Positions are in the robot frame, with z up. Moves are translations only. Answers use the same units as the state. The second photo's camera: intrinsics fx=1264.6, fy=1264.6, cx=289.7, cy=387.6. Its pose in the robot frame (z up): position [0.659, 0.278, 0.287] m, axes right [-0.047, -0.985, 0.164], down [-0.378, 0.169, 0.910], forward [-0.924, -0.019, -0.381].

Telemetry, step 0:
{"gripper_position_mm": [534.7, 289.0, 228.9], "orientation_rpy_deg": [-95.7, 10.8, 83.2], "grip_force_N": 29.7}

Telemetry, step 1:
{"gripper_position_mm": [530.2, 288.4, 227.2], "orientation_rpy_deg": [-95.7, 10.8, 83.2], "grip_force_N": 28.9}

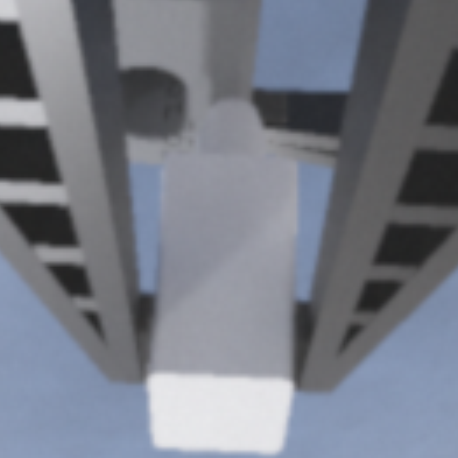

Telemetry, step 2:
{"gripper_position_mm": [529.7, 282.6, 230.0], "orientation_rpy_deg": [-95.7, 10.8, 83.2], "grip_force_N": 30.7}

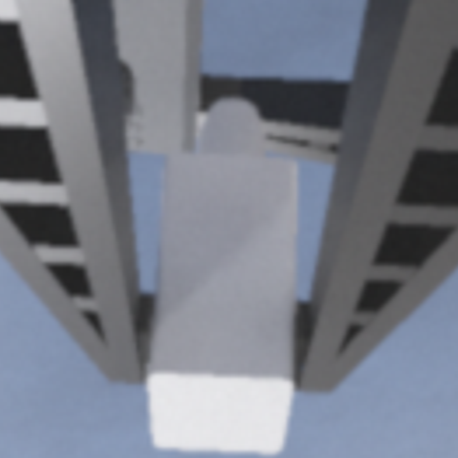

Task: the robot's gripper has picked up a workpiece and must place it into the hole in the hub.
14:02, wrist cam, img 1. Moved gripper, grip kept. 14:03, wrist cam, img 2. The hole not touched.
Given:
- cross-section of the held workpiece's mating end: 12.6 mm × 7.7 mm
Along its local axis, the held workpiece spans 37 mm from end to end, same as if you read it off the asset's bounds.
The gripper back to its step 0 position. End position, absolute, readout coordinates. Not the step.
[534.7, 289.0, 228.9]
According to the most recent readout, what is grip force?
30.7 N
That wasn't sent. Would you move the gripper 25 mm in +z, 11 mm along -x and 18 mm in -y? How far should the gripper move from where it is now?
[-11.0, -18.0, 25.0]
